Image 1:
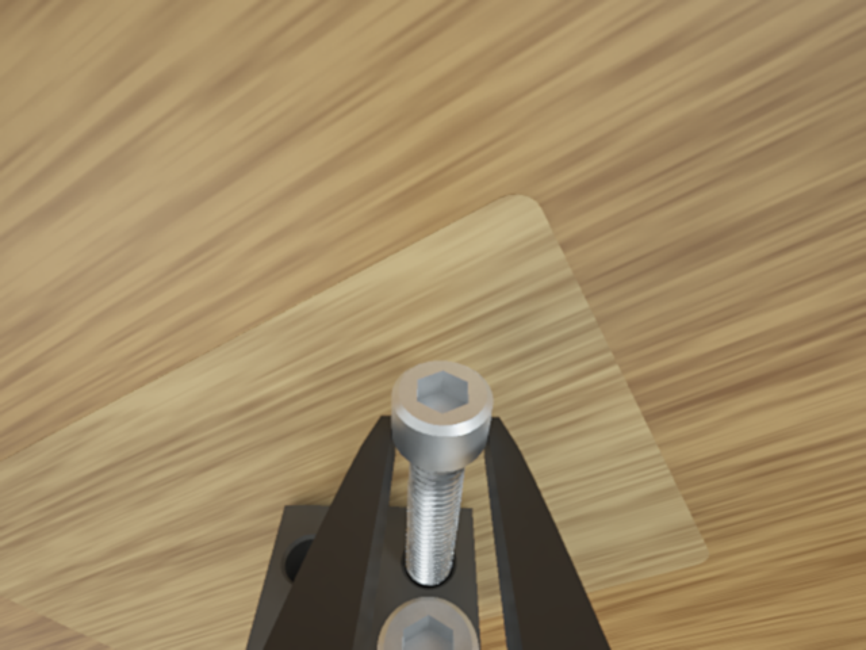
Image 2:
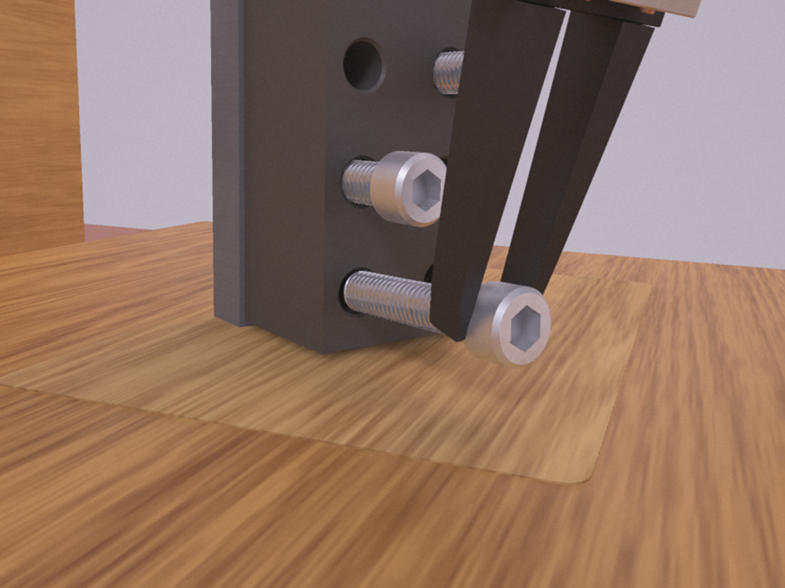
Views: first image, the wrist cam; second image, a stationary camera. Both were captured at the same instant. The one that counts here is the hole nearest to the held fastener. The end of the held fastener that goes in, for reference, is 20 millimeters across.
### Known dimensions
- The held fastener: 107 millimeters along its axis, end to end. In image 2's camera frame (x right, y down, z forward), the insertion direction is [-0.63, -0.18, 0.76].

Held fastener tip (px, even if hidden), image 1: (429, 562)
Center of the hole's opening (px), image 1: (428, 561)
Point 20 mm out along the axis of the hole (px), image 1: (429, 535)
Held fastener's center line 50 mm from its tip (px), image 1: (434, 497)
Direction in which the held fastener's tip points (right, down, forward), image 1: [-0.04, 0.77, 0.63]
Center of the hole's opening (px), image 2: (359, 292)
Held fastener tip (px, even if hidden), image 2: (360, 291)
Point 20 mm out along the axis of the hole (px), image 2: (385, 300)
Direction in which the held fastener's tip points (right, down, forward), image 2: [-0.61, -0.13, 0.79]
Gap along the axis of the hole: 1 mm
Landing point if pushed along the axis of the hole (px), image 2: (359, 290)
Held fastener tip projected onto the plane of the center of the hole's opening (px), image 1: (429, 563)
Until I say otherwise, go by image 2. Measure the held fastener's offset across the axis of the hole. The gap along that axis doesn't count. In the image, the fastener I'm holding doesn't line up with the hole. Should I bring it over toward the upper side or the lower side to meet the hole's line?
lower
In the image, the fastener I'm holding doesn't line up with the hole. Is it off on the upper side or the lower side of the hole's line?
upper
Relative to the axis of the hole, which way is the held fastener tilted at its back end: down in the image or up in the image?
Up
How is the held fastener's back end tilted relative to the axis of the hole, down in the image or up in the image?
Up
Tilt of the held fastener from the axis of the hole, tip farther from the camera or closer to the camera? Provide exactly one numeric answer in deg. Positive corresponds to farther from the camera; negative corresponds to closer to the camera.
+2.4
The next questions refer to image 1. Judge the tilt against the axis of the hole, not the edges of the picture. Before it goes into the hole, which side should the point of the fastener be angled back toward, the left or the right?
It should be angled back toward the right.
